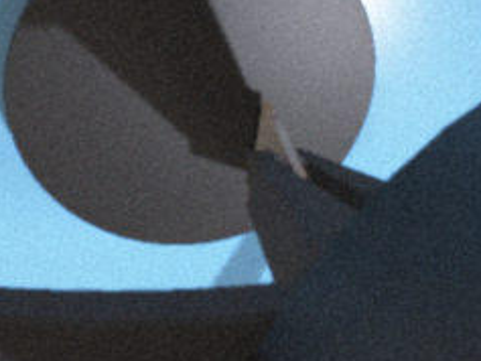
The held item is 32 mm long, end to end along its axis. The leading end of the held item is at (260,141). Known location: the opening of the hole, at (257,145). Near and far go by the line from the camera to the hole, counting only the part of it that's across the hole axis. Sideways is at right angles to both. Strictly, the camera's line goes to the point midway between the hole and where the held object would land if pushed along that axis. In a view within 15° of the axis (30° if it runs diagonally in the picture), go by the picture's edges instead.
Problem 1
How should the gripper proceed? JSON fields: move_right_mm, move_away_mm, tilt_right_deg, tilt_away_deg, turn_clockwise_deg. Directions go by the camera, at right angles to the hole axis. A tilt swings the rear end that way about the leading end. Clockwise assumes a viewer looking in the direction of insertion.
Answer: {"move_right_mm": -1.3, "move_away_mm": 2.8, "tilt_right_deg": 2, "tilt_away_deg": 0, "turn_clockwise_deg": 0}
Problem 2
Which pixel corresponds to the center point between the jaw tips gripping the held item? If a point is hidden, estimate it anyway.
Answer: (273,178)
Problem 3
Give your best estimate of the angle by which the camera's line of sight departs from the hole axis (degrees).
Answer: 36
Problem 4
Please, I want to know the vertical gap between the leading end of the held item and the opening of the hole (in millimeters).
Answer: 3
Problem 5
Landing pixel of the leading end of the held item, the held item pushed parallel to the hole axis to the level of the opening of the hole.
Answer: (258,135)
